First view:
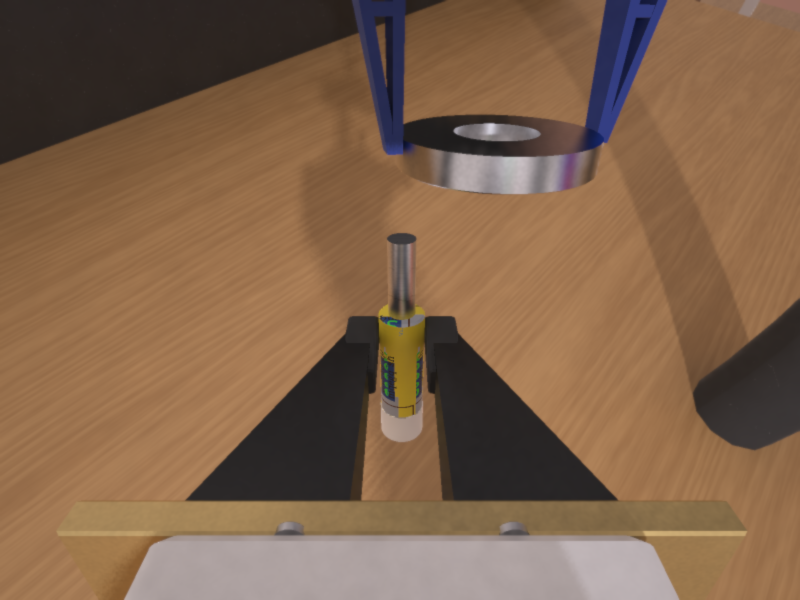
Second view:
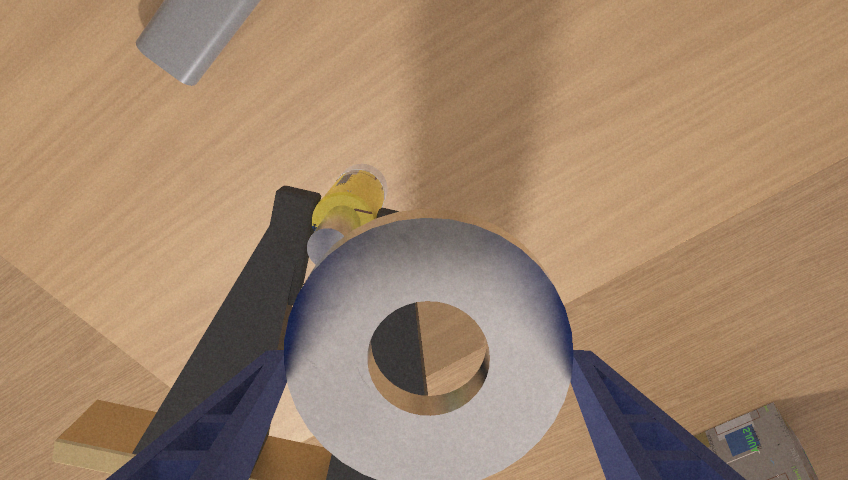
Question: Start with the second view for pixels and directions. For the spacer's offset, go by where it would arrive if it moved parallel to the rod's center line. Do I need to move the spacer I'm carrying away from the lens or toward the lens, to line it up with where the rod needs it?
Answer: I need to move it toward the lens.

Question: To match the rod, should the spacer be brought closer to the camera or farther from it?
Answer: Closer

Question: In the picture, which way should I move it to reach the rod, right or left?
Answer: left
